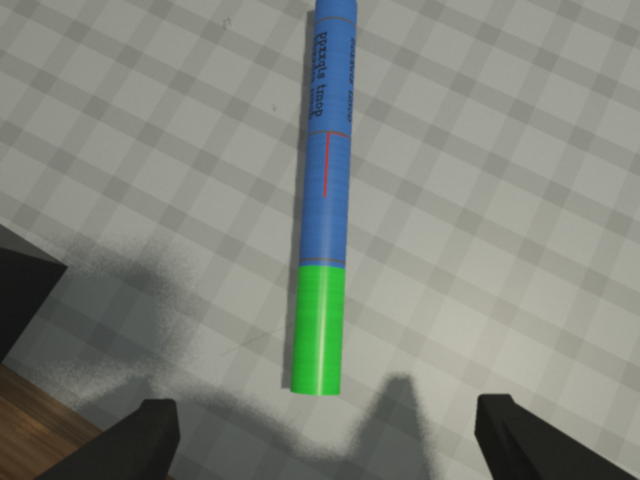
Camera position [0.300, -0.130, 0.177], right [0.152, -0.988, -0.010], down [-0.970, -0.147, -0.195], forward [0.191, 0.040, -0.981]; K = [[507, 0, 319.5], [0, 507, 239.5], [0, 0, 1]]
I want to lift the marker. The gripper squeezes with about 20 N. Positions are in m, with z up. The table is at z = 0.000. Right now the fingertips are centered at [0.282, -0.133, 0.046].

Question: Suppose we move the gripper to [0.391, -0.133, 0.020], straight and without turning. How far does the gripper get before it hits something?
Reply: All the way
